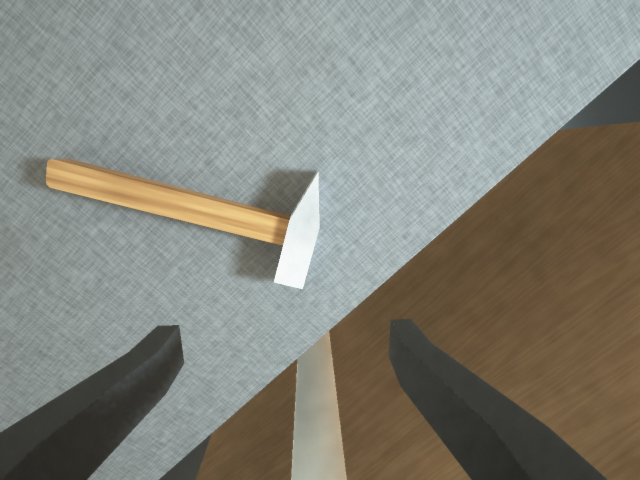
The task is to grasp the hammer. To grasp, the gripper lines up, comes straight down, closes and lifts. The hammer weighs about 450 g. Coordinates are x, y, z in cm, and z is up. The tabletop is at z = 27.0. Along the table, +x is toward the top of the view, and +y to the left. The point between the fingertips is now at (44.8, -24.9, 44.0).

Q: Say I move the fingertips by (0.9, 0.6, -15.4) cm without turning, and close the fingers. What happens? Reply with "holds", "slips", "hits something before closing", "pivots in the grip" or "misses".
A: hits something before closing
